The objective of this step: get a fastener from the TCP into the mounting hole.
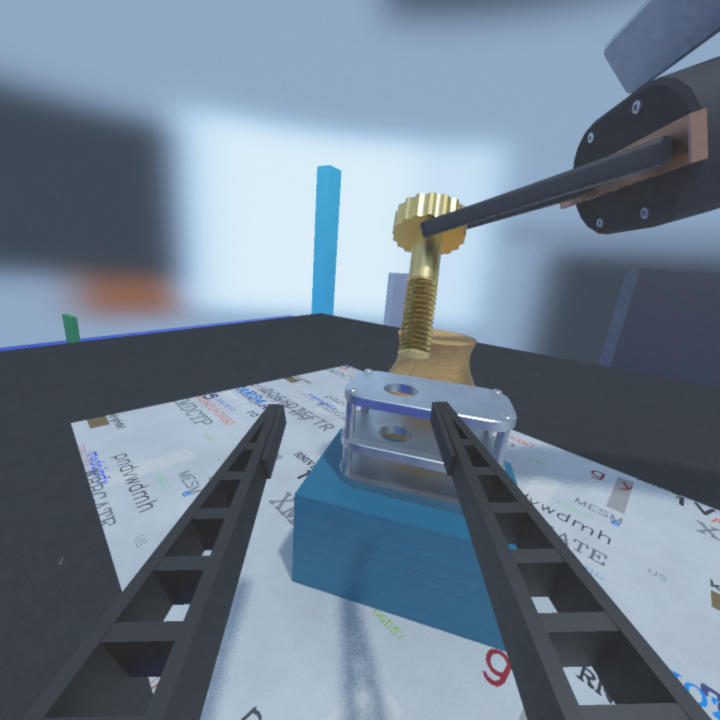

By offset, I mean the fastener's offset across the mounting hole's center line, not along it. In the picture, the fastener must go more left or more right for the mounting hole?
More left
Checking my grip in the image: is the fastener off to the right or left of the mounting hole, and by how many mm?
Right, 4.1 mm
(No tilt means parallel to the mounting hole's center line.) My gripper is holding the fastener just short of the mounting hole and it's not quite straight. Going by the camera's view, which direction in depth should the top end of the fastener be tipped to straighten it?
Toward the camera
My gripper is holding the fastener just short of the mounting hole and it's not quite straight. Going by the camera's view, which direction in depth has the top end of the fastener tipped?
Away from the camera
